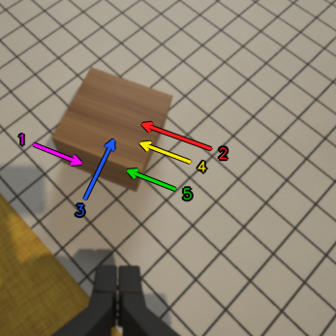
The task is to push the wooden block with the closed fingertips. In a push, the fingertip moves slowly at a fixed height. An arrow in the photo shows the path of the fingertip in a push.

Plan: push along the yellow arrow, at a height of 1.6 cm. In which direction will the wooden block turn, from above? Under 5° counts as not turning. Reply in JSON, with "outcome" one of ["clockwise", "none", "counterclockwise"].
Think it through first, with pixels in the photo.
The push goes from (189, 161) to (141, 143).
In the photo, it goes mostly left.
The center of mass is at (114, 131).
The push's line passes through the center of mass.
Pushing left, through the center of mass, slides it with almost no turn.
Answer: {"outcome": "none"}
